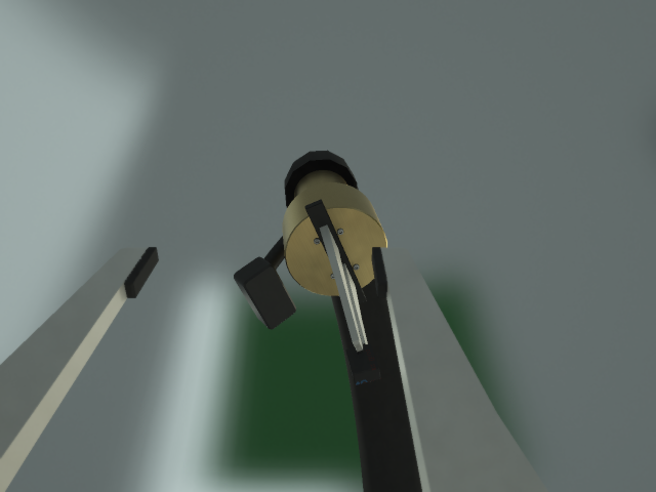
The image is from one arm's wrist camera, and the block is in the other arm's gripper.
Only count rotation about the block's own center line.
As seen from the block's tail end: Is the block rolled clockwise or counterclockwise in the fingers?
Counterclockwise
